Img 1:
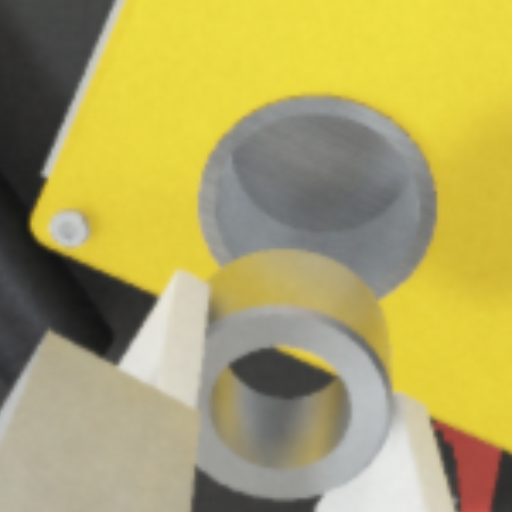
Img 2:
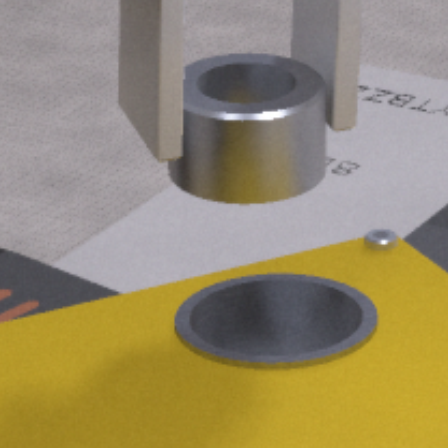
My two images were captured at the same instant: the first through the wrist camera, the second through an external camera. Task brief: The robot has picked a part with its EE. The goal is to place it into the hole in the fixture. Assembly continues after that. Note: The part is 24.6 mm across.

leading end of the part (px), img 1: (285, 342)
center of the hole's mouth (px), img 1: (316, 210)
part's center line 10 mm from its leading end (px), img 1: (282, 386)
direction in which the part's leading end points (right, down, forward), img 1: [0.06, -0.39, 0.92]
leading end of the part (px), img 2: (247, 169)
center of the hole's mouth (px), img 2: (276, 316)
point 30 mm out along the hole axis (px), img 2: (271, 141)
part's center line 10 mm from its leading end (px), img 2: (246, 111)
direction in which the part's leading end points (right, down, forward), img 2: [0.01, 0.90, 0.43]
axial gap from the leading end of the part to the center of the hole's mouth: 22.6 mm
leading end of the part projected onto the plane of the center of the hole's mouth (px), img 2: (251, 299)
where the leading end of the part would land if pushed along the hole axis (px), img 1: (296, 256)

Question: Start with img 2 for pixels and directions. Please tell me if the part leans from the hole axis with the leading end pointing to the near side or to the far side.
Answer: far side

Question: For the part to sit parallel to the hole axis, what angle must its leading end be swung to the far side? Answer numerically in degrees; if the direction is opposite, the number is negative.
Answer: -2

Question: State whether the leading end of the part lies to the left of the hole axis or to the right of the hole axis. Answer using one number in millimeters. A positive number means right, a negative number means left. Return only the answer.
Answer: -3.9

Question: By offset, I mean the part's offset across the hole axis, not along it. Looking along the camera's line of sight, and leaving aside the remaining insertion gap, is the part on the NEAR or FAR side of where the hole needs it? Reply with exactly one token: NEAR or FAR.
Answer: FAR

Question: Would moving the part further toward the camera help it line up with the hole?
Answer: Yes

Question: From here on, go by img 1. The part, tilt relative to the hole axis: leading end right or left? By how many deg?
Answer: left, 1°
